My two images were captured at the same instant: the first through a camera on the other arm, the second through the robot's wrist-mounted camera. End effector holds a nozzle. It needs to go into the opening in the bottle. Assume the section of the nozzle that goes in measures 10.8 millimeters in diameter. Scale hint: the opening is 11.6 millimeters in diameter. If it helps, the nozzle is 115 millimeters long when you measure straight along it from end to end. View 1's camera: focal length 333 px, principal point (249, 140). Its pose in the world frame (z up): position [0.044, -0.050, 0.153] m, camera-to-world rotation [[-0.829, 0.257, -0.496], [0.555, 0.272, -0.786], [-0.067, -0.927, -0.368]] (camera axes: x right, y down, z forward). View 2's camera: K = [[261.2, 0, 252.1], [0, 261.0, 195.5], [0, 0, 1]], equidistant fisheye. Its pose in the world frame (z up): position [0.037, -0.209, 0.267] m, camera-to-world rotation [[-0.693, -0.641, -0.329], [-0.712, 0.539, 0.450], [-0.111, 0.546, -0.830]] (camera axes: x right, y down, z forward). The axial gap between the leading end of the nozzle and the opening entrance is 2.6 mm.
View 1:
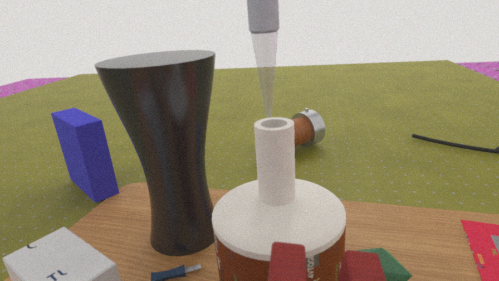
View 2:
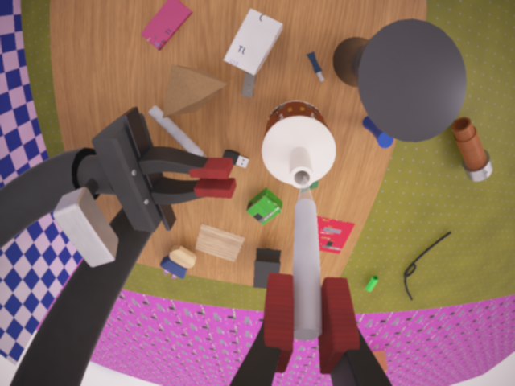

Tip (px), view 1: (269, 116)
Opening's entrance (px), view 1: (273, 123)
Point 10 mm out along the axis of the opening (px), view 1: (273, 100)
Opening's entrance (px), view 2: (301, 177)
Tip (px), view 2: (304, 176)
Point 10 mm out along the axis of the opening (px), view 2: (302, 185)
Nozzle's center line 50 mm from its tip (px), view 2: (305, 222)
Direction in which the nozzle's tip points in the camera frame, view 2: [0.15, -0.54, 0.83]
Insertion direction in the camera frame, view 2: [0.11, -0.55, 0.83]
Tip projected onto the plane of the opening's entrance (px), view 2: (304, 175)
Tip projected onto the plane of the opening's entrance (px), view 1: (269, 122)

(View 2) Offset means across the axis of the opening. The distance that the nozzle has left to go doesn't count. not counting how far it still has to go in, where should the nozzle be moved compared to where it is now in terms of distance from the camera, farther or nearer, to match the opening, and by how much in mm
farther, 1.9 mm

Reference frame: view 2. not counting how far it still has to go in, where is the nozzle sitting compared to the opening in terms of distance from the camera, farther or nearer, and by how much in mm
nearer, 1.9 mm

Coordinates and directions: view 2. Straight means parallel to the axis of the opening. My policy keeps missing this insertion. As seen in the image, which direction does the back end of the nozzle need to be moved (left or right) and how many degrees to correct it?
Right, 2 degrees

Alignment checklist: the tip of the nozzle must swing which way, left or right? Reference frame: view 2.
left

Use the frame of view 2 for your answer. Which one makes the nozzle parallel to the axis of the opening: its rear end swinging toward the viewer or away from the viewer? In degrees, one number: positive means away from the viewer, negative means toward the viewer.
1

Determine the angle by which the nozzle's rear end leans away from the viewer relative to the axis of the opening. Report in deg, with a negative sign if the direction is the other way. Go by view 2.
-1

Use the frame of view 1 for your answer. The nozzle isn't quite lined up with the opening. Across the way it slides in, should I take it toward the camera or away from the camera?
toward

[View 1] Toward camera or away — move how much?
1.7 mm toward the camera.
